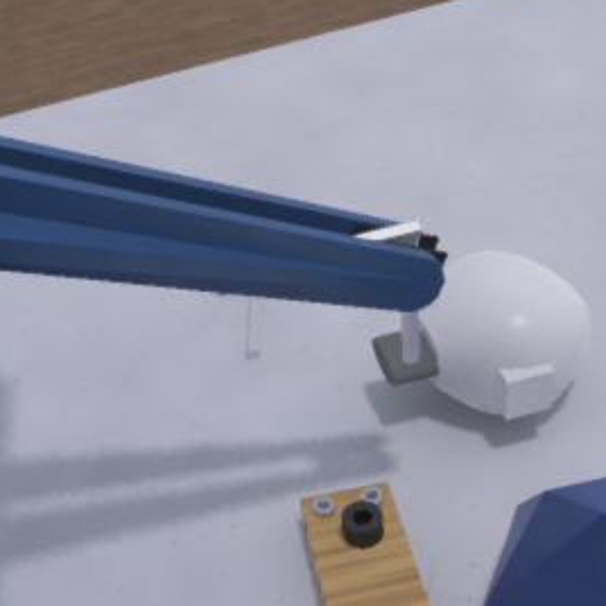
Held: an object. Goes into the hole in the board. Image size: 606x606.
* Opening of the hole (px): (361, 516)
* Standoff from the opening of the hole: 25.3 mm
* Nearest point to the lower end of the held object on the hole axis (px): (355, 443)
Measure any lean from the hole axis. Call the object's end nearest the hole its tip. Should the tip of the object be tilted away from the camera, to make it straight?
No
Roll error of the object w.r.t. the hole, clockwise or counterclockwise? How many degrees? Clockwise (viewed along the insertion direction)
Can't tell exactly from this view: probably between 8 degrees clockwise and 31 degrees counterclockwise. I'd look again from closer, or from another side.
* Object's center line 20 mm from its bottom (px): (409, 296)
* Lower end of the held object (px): (410, 359)
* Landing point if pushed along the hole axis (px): (413, 431)
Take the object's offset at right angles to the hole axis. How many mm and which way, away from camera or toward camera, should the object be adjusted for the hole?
29.4 mm toward the camera.
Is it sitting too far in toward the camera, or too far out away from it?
Too far out away from it
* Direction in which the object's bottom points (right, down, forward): [0.09, 0.70, 0.71]
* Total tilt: 3 degrees
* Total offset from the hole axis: 32.8 mm
